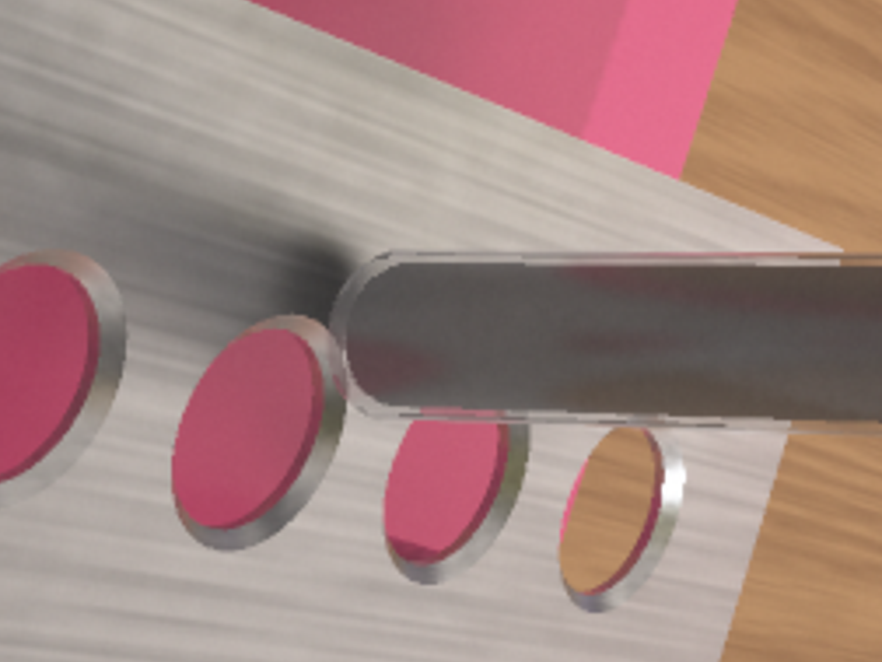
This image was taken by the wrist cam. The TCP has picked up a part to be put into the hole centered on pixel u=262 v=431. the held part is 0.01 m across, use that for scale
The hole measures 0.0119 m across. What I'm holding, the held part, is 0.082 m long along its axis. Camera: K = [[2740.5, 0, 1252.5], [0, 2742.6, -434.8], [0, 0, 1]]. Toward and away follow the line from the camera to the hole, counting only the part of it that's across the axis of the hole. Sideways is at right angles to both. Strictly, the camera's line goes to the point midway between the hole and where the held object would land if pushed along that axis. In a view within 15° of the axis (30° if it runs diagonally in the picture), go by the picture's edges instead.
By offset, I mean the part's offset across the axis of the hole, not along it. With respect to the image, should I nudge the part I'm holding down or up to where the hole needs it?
down
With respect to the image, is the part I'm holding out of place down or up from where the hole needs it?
up
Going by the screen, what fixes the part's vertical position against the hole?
Bring it lower
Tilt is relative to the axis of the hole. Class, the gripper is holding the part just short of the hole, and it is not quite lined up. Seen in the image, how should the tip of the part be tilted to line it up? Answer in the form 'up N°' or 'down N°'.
up 10°
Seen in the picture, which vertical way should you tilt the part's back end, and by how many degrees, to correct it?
Down, 10°
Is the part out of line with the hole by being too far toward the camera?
No
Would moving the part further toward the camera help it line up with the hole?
Yes
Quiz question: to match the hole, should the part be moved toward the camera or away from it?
Toward it
